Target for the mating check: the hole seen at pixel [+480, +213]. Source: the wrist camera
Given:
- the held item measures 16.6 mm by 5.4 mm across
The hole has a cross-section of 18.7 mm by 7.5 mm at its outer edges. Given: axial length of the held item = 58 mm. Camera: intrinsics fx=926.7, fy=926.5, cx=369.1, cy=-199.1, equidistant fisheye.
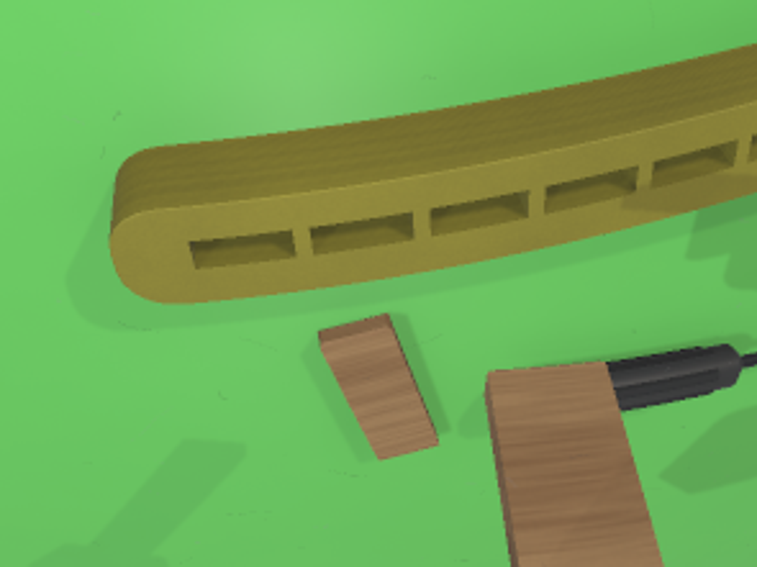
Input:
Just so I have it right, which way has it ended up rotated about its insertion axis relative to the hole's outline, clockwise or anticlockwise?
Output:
Clockwise

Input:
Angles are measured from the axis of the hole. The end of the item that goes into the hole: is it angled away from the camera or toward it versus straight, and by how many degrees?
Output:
Away from the camera, 4°

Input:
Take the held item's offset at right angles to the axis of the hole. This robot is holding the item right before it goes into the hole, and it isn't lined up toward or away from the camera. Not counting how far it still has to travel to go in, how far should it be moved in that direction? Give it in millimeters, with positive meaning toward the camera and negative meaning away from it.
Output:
-11.1 mm

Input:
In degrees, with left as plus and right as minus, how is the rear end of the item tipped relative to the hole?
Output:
+6°
